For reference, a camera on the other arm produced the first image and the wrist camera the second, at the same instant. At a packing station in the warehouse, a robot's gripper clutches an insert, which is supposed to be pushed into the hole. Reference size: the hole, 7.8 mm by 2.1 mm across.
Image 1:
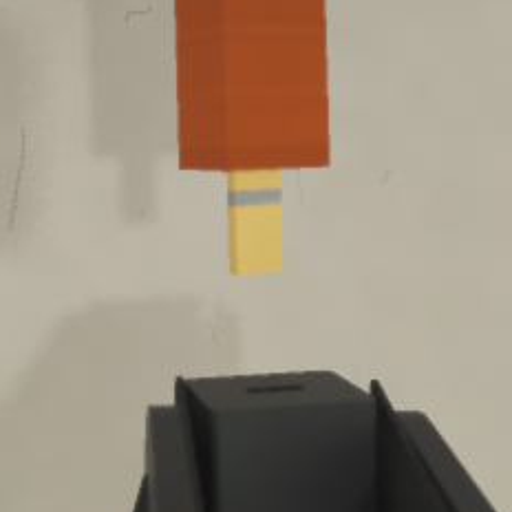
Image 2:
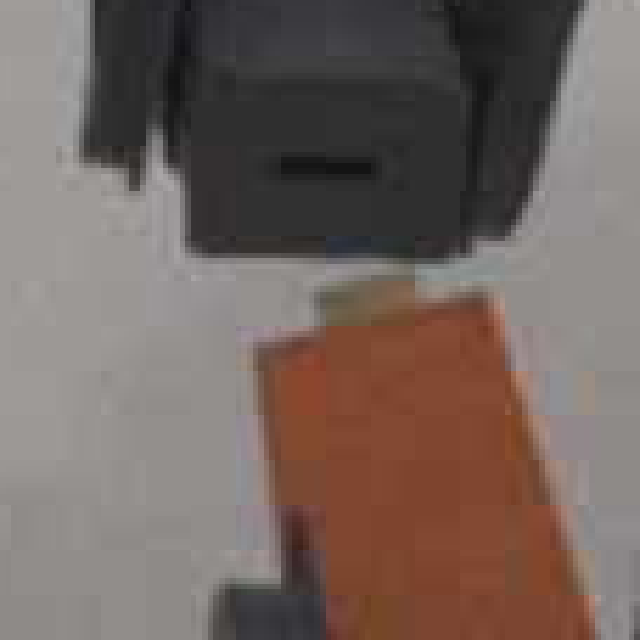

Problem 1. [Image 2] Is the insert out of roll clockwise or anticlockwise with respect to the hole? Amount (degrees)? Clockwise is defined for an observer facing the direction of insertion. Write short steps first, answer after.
Across its tip, its midline runs from (316, 300) to (416, 275)
Matched to the hole, that would run from (314, 286) to (417, 289)
So it's rolled about 18° anticlockwise
Answer: 18° anticlockwise
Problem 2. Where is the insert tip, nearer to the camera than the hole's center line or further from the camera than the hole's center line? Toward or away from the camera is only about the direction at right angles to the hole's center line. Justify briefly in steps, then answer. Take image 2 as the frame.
Image 2: tip at (366, 287), hole at (327, 170)
Image 1: tip at (256, 272), hole at (275, 388)
Let g be the gap along the axis, d the offset away from image 2's camera, and s the offset to the right in image 2
s ≈ 1.0 mm
In image 2 it looks 9.0 mm out along the axis: 0.46 g + 0.89 d = 9.0
In image 1 it looks 15.2 mm out along the axis: 0.97 g + 0.21 d - 0.14 s = 15.2
Solving: g = 15.3 mm, d = 2.2 mm
Answer: Further
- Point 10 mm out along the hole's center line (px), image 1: (273, 314)
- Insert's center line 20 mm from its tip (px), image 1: (252, 125)
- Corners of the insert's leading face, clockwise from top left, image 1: (229, 274), (275, 269), (283, 270), (237, 275)
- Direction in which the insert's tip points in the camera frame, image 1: [0.03, 1.00, -0.01]
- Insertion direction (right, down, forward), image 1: [0.02, 1.00, -0.01]
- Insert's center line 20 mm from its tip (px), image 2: (399, 436)
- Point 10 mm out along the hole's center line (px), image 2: (339, 229)
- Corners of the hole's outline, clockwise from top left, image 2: (278, 156), (377, 159), (375, 183), (277, 180)
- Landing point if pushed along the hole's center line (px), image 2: (344, 192)
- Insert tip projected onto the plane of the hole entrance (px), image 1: (259, 385)
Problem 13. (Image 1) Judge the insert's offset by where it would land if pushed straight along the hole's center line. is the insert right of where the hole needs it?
no
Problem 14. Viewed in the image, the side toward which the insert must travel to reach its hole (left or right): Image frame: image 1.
Right
